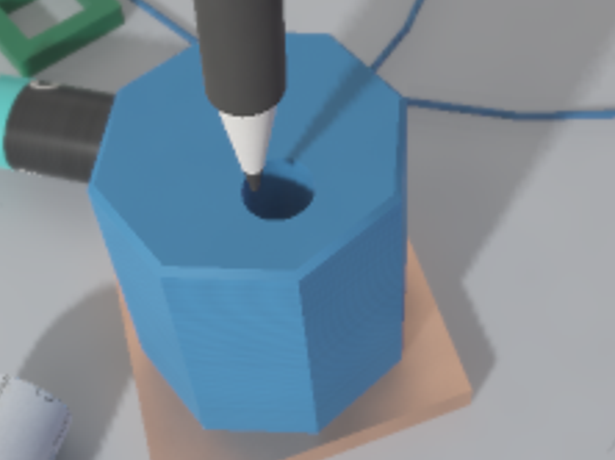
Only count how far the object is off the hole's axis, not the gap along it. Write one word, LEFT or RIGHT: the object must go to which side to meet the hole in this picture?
RIGHT
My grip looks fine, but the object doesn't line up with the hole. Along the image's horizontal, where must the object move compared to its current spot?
To the right of it.
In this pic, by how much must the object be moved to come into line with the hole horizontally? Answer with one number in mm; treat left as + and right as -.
-4.6 mm
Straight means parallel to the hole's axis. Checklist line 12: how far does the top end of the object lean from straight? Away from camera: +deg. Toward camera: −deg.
-3°
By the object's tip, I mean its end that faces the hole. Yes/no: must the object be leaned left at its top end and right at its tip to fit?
yes
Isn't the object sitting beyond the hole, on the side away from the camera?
No
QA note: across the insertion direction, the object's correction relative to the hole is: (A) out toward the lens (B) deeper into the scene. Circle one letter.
B
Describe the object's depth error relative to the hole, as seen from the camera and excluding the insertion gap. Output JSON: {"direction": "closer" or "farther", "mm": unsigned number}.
{"direction": "closer", "mm": 1.9}
